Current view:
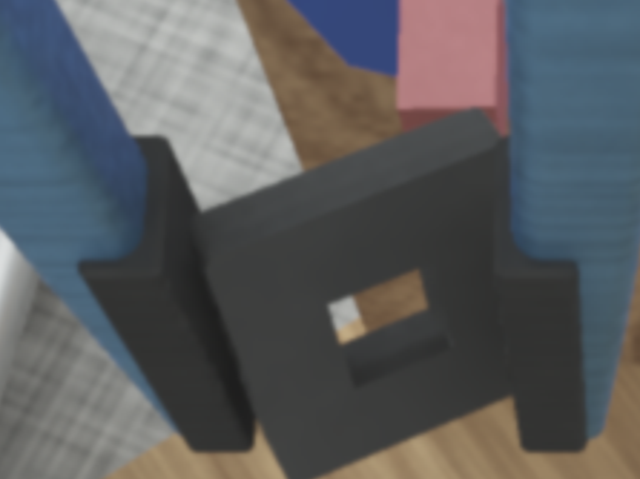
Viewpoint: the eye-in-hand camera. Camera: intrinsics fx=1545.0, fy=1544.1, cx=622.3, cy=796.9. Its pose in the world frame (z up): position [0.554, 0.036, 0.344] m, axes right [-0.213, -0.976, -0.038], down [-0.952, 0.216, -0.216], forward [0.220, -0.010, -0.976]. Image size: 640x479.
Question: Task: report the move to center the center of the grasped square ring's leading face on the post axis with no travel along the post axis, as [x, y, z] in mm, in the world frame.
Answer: [-1.4, -6.4, -4.1]
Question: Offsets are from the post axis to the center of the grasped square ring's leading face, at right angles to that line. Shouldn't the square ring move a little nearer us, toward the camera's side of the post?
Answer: No
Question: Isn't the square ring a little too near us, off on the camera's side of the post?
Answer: Yes
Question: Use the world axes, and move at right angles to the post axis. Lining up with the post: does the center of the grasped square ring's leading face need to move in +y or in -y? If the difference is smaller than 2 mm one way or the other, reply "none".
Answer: -y
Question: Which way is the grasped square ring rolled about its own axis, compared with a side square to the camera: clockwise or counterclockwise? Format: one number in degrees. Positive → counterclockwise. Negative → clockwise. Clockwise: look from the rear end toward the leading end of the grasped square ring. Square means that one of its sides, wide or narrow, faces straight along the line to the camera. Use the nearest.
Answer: -13
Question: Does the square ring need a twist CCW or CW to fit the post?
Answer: It needs a 2° twist CCW.
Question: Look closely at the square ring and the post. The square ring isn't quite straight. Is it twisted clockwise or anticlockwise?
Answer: clockwise
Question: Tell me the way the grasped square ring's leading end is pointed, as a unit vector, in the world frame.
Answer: [0.92, 0.27, -0.27]
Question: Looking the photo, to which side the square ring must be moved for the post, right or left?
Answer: Right
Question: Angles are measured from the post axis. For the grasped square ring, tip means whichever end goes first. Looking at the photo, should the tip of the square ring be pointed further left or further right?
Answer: It should be pointed further right.
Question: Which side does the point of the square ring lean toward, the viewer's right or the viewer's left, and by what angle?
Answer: The viewer's left, 24°
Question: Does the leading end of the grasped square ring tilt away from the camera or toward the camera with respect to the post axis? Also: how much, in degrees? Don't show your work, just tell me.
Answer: Away, 23°
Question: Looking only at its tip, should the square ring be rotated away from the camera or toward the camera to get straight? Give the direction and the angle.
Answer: Toward the camera, 23°
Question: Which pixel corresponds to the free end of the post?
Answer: (453, 138)
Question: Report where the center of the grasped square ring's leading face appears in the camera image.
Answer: (367, 286)
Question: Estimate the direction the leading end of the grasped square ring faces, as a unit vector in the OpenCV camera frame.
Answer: [-0.45, -0.76, 0.47]
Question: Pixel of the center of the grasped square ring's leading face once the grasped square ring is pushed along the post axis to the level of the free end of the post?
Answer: (374, 112)
